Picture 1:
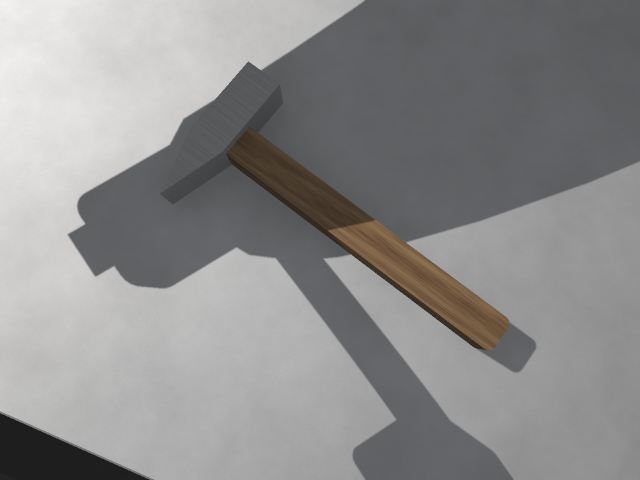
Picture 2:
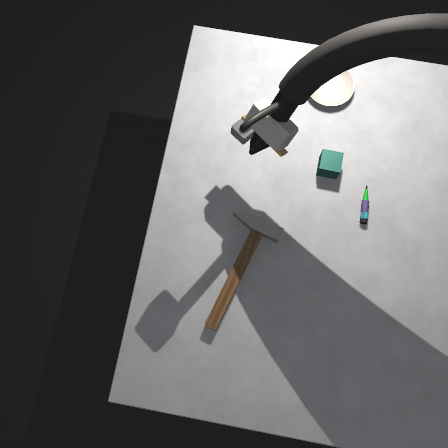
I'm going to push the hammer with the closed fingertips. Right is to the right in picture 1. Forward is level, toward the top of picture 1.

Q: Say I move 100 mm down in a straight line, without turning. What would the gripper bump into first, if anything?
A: Nothing
